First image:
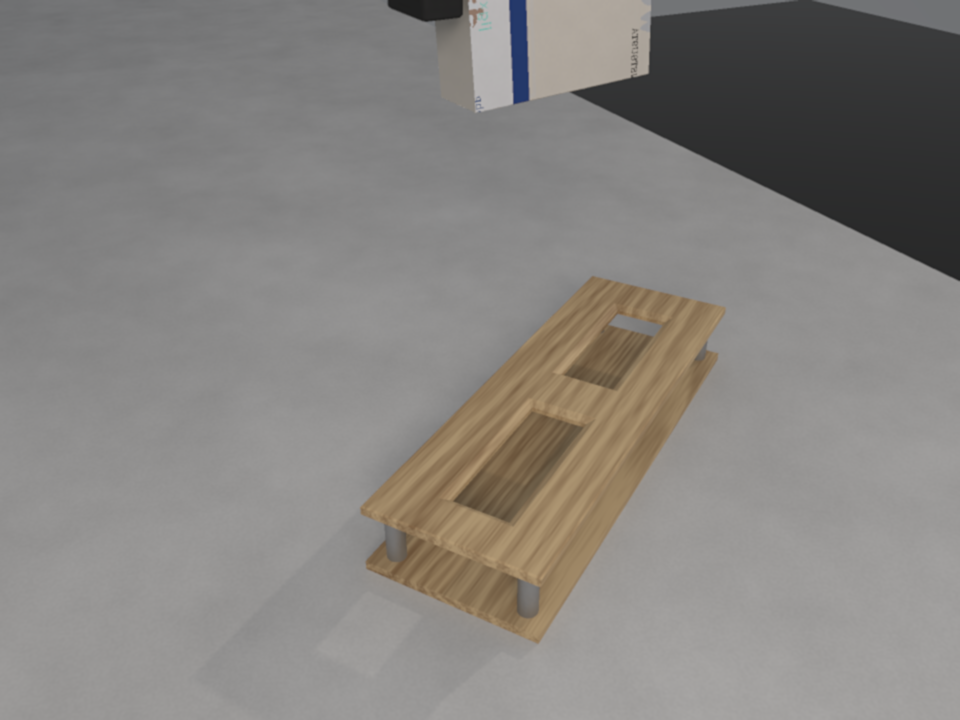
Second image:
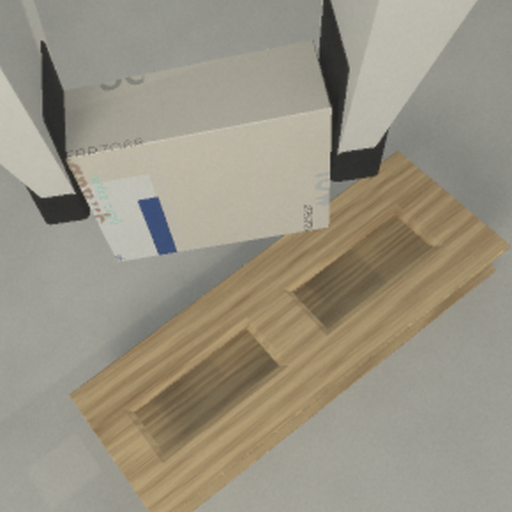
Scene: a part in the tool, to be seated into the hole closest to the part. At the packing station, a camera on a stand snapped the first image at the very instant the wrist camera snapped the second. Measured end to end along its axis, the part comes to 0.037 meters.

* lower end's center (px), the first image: [546, 85]
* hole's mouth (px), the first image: [522, 455]
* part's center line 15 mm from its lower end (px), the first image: [544, 10]
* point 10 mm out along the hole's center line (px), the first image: [522, 423]
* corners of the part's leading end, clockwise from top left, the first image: [441, 97], [607, 61], [648, 73], [475, 113]
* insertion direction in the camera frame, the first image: [0.01, 0.85, 0.53]
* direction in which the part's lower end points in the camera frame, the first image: [0.07, 0.85, 0.53]
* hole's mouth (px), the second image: [206, 387]
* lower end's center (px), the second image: [216, 214]
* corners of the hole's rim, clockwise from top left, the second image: [133, 410], [245, 325], [279, 364], [164, 453]
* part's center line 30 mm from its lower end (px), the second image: [195, 125]
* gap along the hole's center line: 88 mm
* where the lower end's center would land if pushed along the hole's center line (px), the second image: [234, 353]
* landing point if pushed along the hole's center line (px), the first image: [534, 424]
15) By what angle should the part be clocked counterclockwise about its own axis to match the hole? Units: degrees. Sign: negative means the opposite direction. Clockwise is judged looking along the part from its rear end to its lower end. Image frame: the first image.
31
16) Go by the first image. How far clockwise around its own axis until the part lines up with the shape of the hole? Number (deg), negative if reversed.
-31
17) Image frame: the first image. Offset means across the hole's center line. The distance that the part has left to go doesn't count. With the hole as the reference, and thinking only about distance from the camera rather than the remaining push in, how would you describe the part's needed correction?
Closer to the camera
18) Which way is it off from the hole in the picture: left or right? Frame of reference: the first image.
Right
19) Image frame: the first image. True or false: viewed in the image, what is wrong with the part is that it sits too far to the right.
True
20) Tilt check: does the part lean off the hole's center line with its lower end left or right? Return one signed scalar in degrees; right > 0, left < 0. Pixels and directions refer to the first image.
3
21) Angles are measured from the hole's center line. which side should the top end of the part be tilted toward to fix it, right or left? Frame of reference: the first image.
right
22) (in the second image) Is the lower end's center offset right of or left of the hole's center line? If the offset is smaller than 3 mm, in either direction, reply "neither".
right
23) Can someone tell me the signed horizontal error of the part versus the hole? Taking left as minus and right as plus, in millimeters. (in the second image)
+10 mm
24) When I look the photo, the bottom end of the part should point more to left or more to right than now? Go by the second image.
left
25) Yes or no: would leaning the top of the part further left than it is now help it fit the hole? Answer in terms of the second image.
no
